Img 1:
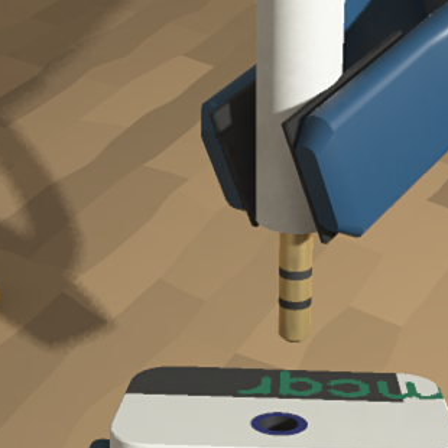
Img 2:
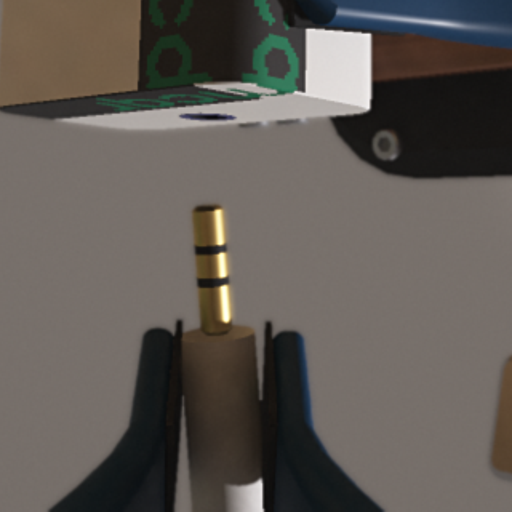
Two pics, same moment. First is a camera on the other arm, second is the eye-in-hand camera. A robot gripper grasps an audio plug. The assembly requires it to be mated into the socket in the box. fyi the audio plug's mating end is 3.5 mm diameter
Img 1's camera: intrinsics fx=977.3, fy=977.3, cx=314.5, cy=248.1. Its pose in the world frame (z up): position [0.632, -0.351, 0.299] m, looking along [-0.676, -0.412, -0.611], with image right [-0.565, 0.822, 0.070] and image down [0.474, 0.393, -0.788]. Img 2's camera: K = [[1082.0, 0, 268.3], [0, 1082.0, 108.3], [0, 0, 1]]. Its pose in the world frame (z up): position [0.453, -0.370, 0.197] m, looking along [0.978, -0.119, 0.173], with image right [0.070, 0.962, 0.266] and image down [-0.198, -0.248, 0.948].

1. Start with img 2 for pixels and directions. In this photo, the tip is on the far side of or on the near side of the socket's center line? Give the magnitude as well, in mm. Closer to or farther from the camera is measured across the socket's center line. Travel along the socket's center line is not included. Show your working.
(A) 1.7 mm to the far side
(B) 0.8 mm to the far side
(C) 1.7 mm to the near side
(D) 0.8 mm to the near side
Img 2: tip at (207, 204), socket at (207, 116)
Img 1: tip at (294, 337), socket at (279, 423)
Let g be the gap along the axis, d the offset away from img 2's camera, and s the offset to the right in img 2
s ≈ 0.2 mm
In img 2 it looks 9.5 mm out along the axis: 0.99 g + 0.12 d = 9.5
In img 1 it looks 1.3 mm across the axis (right is positive): -0.7 d + 0.72 s = 1.3
Solving: g = 9.8 mm, d = -1.7 mm
=> C
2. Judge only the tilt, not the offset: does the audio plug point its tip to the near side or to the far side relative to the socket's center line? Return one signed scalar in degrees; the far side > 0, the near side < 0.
-8
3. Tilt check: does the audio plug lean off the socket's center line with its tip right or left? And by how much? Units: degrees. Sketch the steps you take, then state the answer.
Tip at (207, 204)
30 mm back along its center line: (227, 479)
If it were straight, that would be at (198, 492)
The difference has a component of 29.6 px right
At about 9.38 px/mm, that's 29.6 / 9.38 = 3.2 mm
Its rear end leans asin(3.2 / 30) = 6° that way, so its tip points left
=> Left, 6°
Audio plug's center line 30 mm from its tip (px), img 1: (299, 65)
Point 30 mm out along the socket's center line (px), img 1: (288, 155)
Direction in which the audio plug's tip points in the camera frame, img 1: [-0.02, 0.92, 0.40]
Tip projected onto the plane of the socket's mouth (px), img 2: (209, 115)
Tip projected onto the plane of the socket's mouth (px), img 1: (291, 420)
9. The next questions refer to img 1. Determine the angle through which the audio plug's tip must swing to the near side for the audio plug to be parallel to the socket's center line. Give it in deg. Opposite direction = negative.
10
